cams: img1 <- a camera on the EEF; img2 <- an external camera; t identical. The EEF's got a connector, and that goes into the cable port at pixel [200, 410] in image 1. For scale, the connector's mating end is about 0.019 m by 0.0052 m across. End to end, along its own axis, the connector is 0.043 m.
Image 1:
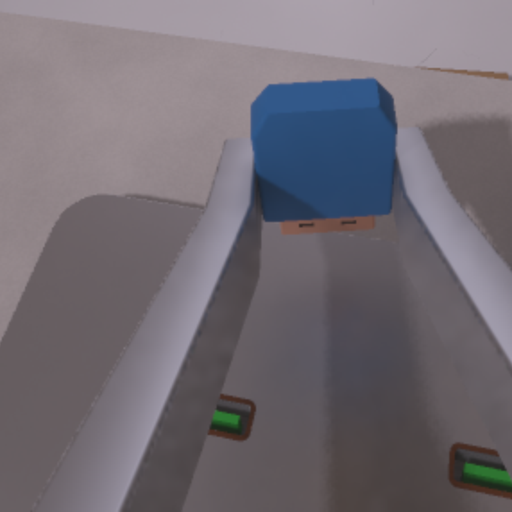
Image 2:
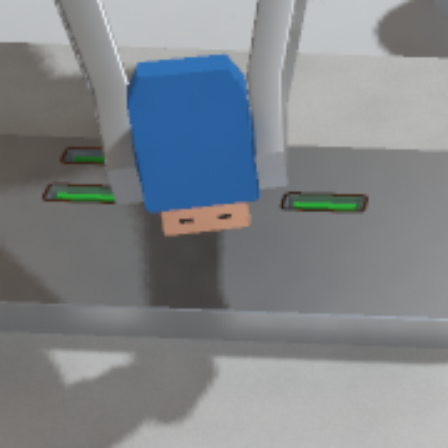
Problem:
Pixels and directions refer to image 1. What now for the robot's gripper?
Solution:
Roll the connector 14° clockwise, as seen from its top. Shift the connector 31 mm left and 23 mm towards the camera. Then push it straight in.

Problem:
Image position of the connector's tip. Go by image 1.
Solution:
(327, 220)

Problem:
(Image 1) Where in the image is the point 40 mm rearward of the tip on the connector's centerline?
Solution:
(322, 105)

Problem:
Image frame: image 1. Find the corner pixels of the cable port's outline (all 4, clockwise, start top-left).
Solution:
(158, 386), (251, 405), (244, 436), (148, 416)

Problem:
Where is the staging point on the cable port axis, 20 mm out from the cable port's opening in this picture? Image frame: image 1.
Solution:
(185, 374)

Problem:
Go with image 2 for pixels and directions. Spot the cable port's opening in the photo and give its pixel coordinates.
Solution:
(324, 202)

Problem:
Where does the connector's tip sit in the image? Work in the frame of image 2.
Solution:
(207, 224)

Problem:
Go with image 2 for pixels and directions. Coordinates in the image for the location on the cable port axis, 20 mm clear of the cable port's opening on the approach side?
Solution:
(317, 136)

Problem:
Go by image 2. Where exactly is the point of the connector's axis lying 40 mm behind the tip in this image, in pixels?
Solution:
(184, 76)

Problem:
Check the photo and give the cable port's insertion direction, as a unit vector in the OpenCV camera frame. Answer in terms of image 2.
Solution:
[-0.02, 0.79, 0.61]

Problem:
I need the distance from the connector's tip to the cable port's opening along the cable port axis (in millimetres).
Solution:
19 mm

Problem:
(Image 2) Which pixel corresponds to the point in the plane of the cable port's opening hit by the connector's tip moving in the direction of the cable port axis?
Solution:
(217, 289)

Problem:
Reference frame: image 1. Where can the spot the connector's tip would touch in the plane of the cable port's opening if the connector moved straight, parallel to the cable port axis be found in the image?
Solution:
(329, 262)
